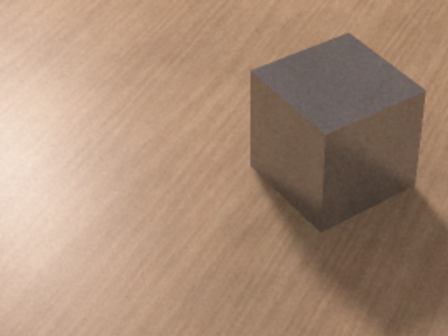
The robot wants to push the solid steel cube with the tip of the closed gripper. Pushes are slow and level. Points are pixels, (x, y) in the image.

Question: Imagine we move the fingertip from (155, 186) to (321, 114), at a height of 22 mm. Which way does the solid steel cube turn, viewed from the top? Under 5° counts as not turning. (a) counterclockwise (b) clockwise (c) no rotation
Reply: b
